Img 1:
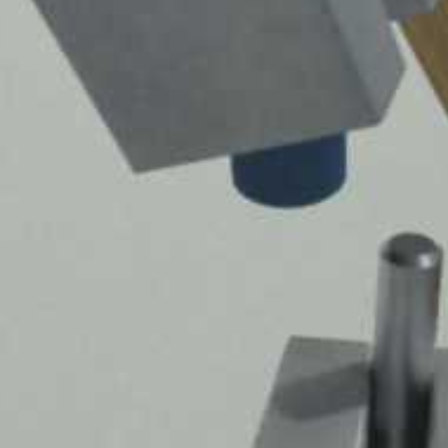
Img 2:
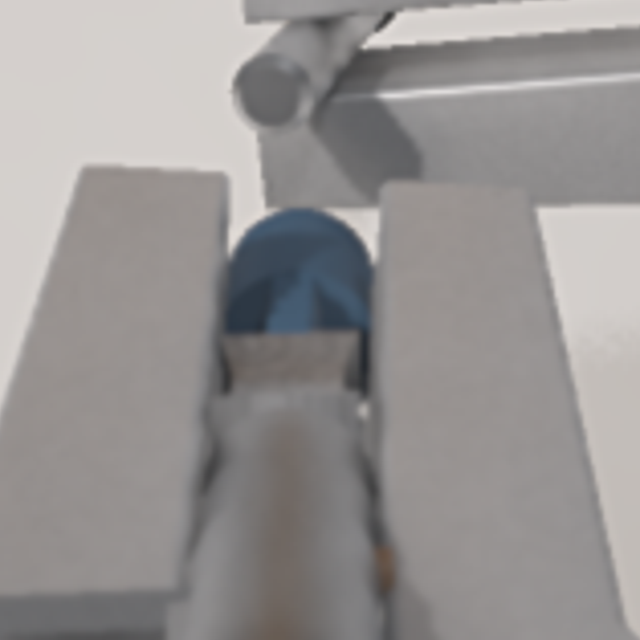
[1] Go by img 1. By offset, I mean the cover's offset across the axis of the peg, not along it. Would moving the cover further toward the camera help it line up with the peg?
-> No
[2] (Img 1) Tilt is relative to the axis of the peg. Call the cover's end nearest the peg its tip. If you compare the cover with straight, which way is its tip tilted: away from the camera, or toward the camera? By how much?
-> Away from the camera, 9 degrees
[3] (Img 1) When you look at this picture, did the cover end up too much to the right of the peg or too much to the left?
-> left
